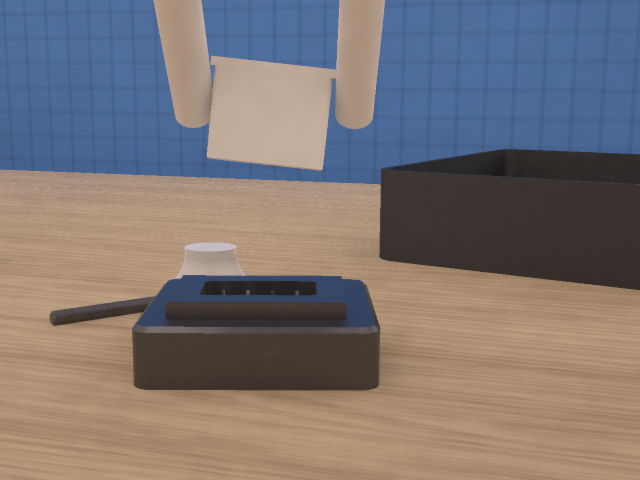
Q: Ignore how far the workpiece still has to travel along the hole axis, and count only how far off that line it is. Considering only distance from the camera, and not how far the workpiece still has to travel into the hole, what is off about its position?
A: It is too far from the camera

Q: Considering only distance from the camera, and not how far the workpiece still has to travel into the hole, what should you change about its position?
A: Move it closer to the camera

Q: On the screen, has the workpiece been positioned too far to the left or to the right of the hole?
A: It has been positioned too far to the right.

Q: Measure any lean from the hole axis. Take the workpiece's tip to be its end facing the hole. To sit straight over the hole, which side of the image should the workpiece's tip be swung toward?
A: Right
